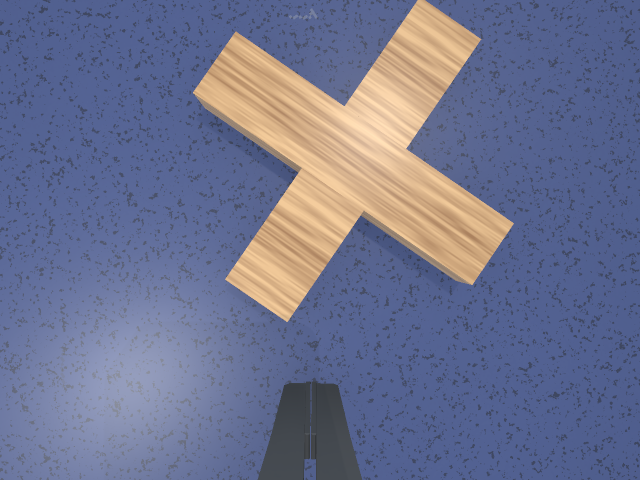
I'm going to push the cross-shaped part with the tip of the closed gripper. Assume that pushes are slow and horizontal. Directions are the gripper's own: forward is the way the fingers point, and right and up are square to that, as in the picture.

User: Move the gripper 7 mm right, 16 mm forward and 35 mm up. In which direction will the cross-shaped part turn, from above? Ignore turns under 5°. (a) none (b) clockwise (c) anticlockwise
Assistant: b

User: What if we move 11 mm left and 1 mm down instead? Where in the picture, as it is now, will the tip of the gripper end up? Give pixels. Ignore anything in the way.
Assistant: (265, 397)

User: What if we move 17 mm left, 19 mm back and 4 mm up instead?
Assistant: (222, 448)

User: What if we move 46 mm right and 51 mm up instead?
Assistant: (553, 191)

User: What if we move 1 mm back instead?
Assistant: (311, 396)

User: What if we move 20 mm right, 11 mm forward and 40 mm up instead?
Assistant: (403, 220)
